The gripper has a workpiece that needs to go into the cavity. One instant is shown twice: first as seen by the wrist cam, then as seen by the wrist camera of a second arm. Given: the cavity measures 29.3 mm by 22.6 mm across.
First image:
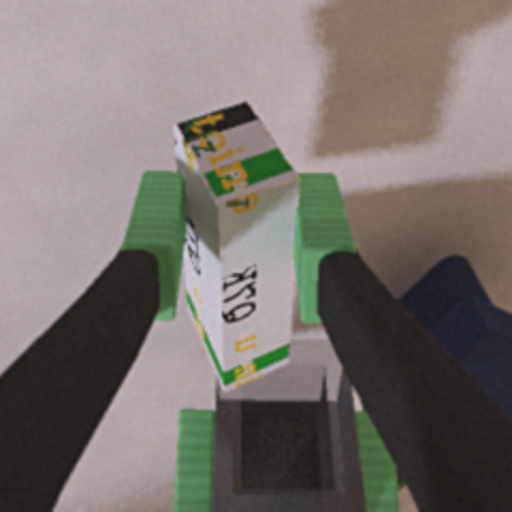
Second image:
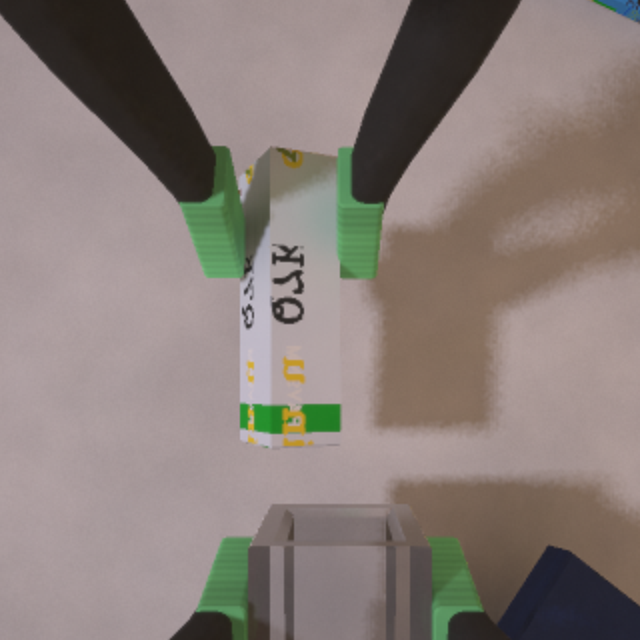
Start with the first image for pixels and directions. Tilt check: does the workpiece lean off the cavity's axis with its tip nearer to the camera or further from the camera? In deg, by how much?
Nearer, 1°

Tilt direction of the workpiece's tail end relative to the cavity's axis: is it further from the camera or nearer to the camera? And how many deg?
Further, 1°

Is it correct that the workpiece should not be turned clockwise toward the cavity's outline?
No

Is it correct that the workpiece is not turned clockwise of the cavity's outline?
Yes

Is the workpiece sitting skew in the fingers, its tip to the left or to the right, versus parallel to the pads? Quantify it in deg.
Right, 1°

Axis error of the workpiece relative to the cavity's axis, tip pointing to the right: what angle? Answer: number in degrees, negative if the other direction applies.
0

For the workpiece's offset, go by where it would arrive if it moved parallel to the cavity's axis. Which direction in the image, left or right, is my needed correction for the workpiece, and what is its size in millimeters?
Right, 13.2 mm

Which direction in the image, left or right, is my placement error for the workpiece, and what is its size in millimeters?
Left, 13.2 mm

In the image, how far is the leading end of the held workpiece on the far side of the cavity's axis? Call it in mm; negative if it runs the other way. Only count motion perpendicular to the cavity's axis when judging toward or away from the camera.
12.0

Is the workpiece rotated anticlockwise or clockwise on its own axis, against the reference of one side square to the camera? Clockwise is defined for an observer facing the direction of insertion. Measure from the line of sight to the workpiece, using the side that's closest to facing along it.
Anticlockwise

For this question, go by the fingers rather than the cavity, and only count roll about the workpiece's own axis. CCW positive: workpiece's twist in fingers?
+25°

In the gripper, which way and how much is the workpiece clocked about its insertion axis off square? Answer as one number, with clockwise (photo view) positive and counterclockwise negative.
-25°
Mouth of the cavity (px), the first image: [285, 419]
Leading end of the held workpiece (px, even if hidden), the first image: [236, 336]
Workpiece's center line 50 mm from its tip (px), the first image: [234, 206]
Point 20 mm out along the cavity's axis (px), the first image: [289, 380]
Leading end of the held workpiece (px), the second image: [288, 443]
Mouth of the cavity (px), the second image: [339, 522]
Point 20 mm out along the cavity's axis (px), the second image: [339, 433]
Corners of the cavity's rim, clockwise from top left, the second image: [294, 509], [385, 509], [395, 538], [284, 538]
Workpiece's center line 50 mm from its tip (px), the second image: [287, 238]
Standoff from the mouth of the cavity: 16.3 mm
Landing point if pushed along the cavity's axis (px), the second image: [288, 510]
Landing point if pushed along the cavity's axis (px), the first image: [236, 368]

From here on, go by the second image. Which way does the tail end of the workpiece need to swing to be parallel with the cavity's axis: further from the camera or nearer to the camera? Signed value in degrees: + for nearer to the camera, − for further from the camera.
1

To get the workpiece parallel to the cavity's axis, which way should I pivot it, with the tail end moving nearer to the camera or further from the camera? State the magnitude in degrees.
Nearer, 1°
